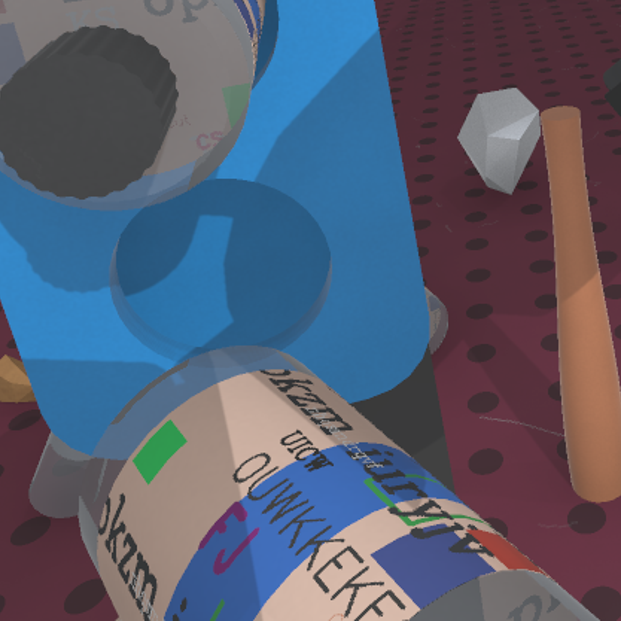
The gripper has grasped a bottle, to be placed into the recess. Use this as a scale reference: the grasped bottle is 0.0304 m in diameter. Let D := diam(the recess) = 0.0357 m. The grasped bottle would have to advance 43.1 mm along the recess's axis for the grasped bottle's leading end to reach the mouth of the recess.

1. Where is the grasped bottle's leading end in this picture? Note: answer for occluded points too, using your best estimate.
(208, 458)
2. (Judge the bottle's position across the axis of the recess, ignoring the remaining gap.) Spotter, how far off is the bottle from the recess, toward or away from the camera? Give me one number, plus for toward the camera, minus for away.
-1.6 mm
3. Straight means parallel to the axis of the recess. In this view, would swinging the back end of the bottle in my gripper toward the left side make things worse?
No
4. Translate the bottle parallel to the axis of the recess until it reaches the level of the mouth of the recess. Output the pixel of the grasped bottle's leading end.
(232, 285)
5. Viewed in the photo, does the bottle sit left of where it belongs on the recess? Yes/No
No
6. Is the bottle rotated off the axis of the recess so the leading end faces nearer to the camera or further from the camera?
Further
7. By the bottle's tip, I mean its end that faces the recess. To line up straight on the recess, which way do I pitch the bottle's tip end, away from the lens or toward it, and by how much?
Toward the lens, 10°
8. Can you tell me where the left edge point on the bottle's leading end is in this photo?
(94, 482)
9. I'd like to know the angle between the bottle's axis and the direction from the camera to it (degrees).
37°
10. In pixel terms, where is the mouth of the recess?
(224, 276)
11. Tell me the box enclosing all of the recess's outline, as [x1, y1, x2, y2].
[110, 179, 331, 367]
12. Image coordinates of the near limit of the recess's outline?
(238, 179)
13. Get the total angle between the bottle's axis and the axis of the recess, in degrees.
27°
